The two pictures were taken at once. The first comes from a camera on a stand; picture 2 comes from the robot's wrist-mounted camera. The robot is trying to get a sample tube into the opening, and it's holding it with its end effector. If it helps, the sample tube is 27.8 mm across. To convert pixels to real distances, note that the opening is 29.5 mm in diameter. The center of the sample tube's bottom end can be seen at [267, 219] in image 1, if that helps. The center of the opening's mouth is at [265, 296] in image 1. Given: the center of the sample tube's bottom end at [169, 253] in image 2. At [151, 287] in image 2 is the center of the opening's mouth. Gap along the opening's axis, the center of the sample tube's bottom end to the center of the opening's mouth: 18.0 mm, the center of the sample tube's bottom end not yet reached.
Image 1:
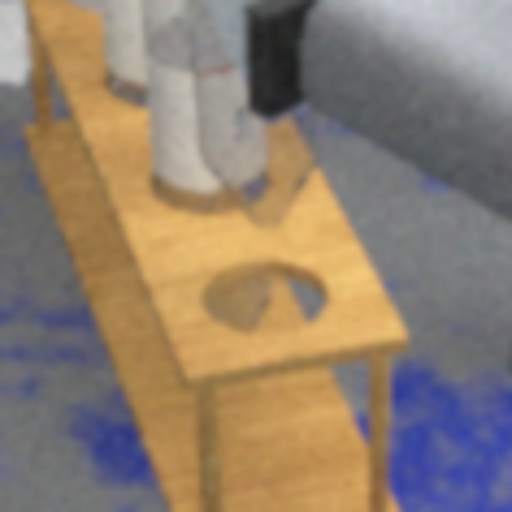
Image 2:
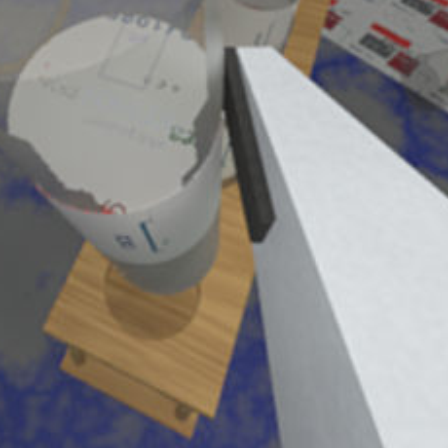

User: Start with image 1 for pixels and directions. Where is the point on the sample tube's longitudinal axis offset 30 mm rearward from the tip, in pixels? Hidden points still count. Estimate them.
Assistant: [260, 128]
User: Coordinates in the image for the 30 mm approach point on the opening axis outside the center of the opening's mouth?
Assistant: [261, 191]
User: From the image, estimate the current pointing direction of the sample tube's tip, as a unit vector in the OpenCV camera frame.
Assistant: [-0.06, 0.64, 0.76]
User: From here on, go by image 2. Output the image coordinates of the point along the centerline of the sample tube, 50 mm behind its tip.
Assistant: [151, 206]
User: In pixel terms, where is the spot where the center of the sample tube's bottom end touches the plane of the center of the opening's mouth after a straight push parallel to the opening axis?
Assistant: [165, 274]
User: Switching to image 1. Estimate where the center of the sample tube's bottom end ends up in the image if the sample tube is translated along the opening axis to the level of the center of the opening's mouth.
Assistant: [269, 281]
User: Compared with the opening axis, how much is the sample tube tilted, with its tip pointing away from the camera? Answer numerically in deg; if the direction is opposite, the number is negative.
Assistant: 13
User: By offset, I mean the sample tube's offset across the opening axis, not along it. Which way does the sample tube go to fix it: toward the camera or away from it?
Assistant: Toward the camera, 6 mm.
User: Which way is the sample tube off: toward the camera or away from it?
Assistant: Away from the camera, 6 mm.
